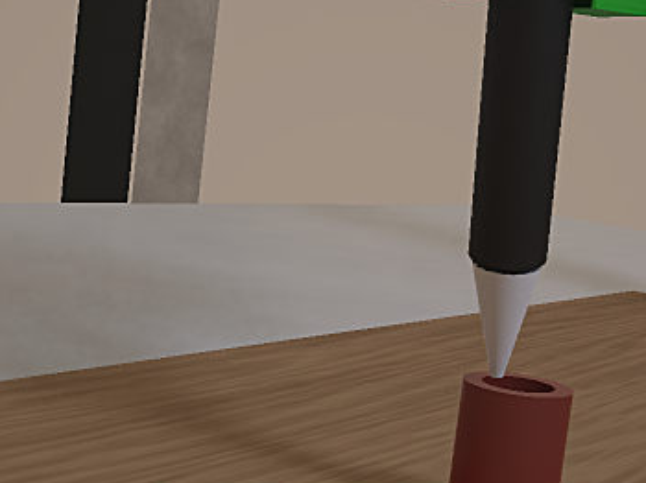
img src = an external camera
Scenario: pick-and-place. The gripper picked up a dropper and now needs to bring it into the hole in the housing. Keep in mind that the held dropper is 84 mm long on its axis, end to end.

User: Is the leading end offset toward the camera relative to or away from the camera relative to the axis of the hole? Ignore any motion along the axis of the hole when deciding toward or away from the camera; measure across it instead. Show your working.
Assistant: Leading end at x=496, y=375, hole at x=518, y=384
Gap along the axis ≈ 1.6 mm
Pushed straight in, it lands at x=495, y=384
Its miss has a component of 4.0 px toward the camera
Scale that way ≈ 1.17 px/mm
Offset = 4.0 / 1.17 = 3.4 mm
So: toward

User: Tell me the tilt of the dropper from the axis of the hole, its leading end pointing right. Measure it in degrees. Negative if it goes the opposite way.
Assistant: +2

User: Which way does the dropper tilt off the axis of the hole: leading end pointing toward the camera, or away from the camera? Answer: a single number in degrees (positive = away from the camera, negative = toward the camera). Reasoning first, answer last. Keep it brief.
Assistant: If it were straight, the dropper would be seen about 79° from end-on
It's seen about 64° from end-on
Its top leans 79 - 64 = 15° toward the camera, so its leading end points away from the camera
So: +15

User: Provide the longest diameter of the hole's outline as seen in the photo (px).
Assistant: 74 px

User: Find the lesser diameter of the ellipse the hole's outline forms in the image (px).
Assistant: 14 px

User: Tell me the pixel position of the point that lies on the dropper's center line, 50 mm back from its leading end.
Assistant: x=524, y=75

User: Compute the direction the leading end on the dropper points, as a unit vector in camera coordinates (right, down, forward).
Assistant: [-0.05, 0.92, 0.38]
